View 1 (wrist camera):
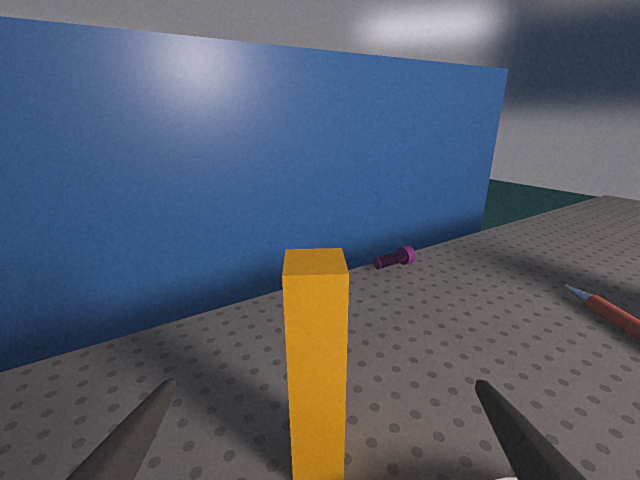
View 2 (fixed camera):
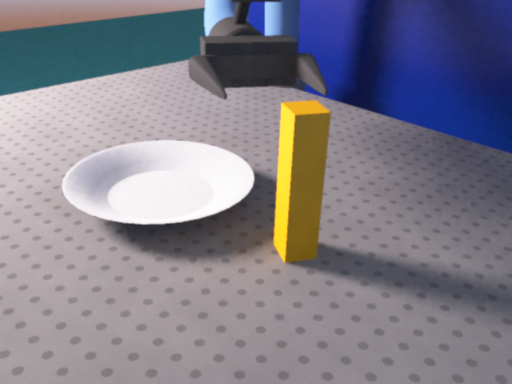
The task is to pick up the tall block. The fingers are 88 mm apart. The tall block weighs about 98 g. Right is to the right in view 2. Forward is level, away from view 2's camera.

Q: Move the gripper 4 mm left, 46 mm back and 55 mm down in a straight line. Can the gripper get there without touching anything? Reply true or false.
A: true
